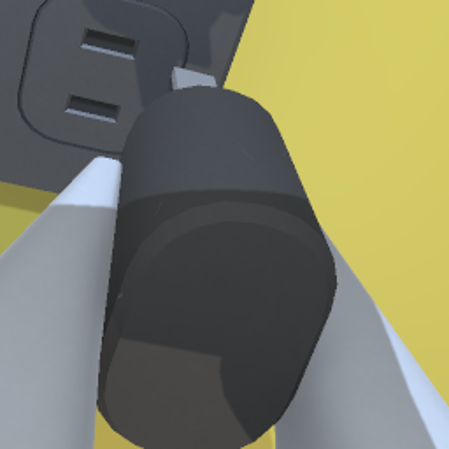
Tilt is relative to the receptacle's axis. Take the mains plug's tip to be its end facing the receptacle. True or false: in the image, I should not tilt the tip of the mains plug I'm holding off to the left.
True
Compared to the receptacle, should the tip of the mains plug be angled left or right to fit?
Right.
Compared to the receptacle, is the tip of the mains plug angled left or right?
Left.
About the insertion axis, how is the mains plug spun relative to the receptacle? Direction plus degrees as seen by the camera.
CW 3°
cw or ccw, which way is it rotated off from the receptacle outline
cw
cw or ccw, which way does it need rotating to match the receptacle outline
ccw
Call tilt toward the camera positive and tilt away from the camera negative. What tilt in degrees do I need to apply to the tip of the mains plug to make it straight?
+12°
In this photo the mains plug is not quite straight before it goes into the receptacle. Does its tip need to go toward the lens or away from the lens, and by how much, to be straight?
Toward the lens, 12°
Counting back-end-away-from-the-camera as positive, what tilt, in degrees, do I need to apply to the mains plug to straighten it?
12 degrees
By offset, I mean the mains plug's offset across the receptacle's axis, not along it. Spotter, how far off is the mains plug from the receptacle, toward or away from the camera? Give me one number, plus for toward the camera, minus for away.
-2.4 mm
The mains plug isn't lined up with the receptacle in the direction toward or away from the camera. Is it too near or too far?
Too far
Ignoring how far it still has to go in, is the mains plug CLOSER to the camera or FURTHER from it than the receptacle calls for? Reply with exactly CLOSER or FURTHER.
FURTHER
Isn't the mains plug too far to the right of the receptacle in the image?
Yes
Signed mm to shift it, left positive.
12.7 mm
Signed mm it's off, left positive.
-12.7 mm
